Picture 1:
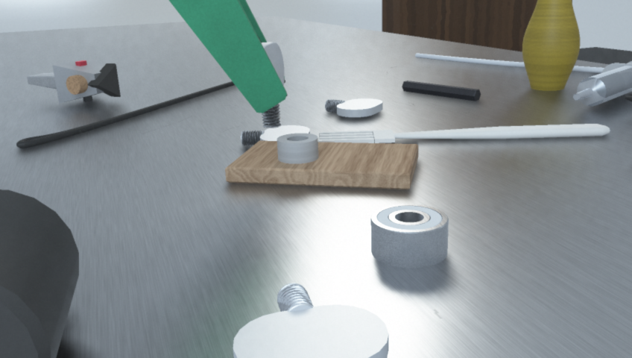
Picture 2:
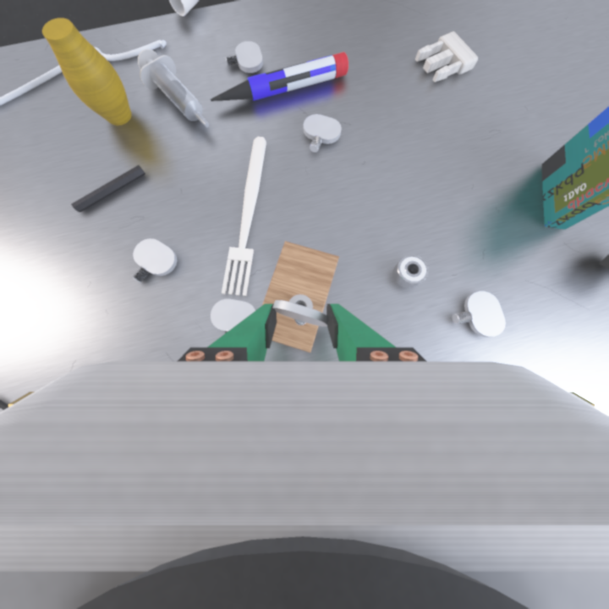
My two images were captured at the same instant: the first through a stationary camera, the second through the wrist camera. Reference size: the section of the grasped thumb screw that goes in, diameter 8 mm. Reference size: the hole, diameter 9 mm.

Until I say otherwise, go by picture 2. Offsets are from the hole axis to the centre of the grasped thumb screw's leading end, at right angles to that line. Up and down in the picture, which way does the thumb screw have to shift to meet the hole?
Up
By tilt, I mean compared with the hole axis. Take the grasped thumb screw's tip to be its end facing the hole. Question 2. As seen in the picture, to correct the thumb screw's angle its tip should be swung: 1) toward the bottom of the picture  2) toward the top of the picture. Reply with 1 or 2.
1
